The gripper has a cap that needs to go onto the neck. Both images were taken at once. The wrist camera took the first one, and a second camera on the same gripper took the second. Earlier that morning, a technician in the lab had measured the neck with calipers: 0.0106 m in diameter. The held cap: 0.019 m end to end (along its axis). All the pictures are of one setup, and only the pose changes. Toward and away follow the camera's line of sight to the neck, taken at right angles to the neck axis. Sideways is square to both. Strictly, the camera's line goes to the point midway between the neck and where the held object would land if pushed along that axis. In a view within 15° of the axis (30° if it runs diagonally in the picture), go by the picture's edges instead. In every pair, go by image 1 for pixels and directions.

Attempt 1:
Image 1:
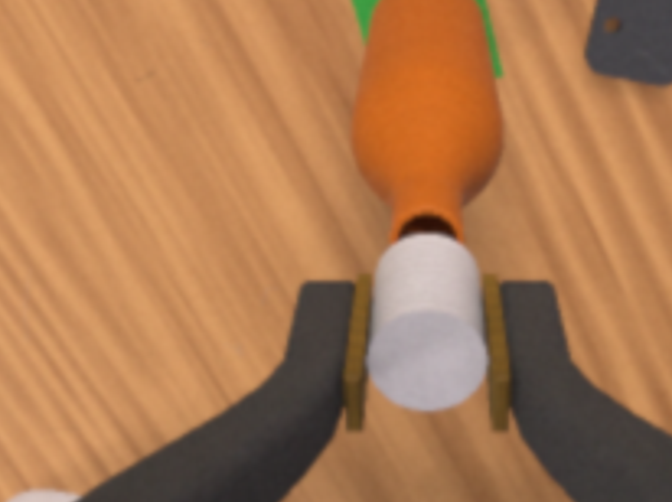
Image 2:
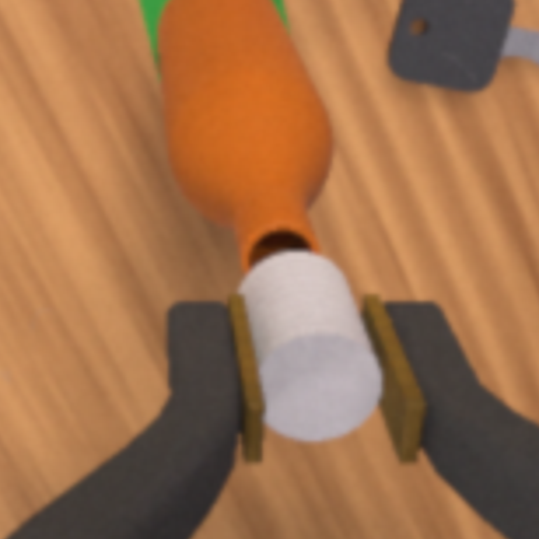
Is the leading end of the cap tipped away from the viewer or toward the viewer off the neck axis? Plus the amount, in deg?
0 degrees
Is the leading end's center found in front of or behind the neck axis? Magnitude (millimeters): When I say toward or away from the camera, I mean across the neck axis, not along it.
0.0 mm
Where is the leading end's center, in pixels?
[427, 279]

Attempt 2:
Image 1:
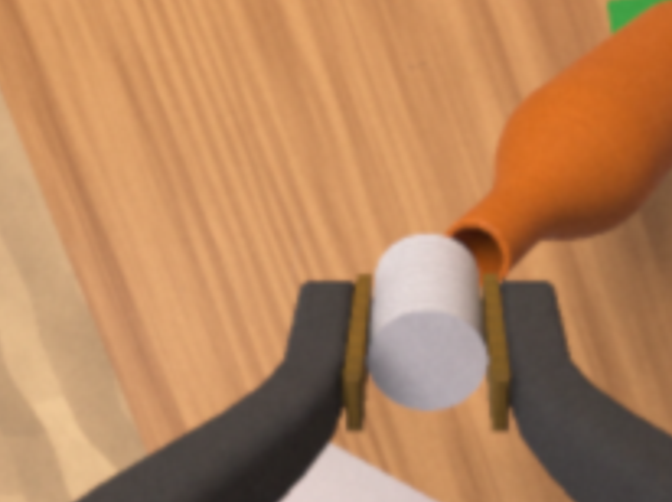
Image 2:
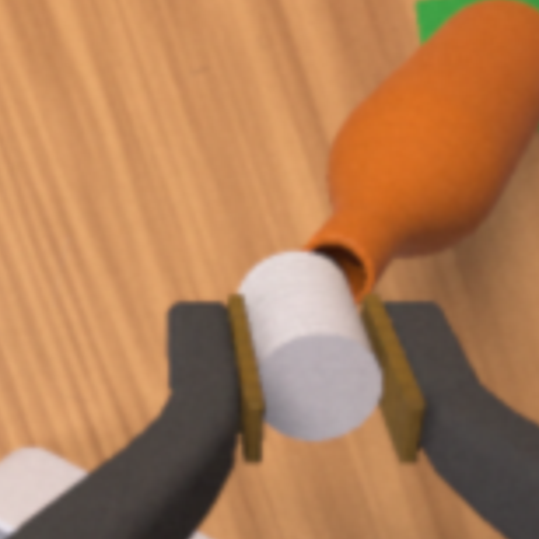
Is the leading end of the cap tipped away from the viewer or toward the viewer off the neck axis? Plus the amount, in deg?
away, 18 degrees
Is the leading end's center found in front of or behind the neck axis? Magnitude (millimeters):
behind, 0.4 mm
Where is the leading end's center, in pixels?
[427, 279]
